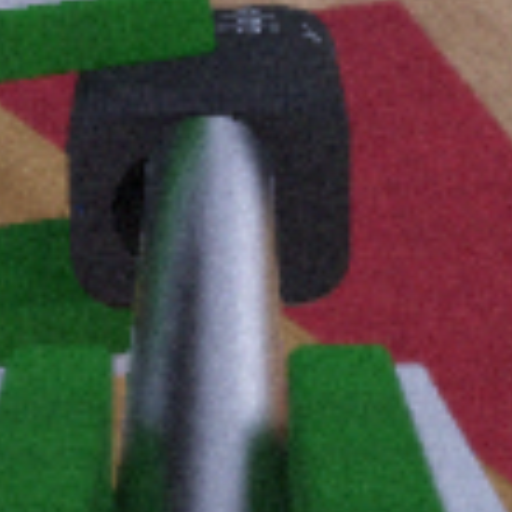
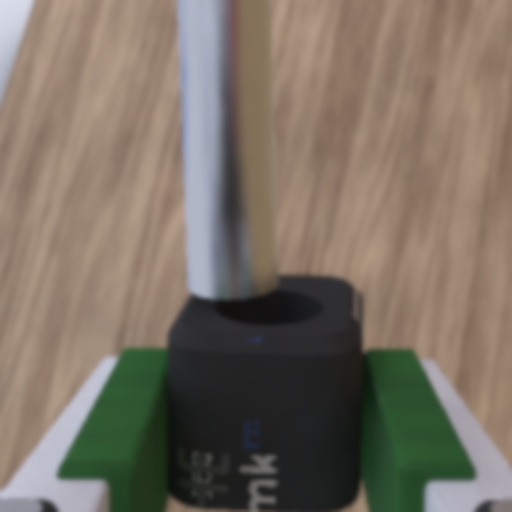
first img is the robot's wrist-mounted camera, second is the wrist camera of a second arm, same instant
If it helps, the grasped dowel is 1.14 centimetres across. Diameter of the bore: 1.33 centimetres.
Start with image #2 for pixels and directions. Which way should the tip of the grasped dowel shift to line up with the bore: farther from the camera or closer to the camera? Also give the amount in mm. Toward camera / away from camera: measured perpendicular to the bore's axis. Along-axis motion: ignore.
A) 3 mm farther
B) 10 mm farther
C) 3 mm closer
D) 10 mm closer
C
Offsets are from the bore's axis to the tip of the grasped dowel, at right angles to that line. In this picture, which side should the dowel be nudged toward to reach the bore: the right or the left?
It should be nudged toward the right.
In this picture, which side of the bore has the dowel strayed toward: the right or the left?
It has strayed toward the left.
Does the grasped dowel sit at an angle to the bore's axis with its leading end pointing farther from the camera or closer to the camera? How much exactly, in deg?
farther, 0.7°
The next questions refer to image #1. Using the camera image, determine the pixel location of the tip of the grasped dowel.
[210, 173]
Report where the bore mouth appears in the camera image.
[184, 210]
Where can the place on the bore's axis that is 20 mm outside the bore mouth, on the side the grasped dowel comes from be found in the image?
[182, 336]
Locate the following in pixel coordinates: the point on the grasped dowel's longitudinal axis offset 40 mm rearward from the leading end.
[204, 448]
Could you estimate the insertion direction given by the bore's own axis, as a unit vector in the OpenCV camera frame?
[-0.02, -0.29, 0.96]
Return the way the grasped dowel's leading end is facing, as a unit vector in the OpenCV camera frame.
[0.00, -0.26, 0.97]
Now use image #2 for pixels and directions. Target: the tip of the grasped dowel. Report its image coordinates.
[233, 284]
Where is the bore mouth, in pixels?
[268, 306]
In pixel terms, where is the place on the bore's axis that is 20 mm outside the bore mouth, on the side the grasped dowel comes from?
[269, 146]
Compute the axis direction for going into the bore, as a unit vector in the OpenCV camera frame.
[-0.01, 1.00, 0.09]
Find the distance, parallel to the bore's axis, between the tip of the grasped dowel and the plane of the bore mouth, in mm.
2 mm
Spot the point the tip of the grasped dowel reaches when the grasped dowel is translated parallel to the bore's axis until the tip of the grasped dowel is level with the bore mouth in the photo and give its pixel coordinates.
[233, 299]
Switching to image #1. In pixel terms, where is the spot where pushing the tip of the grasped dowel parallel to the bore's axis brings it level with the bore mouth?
[210, 163]
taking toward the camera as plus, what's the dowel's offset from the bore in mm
+5 mm
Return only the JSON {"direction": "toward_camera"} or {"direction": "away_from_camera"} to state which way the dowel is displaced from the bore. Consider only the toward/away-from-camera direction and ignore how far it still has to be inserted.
{"direction": "toward_camera"}
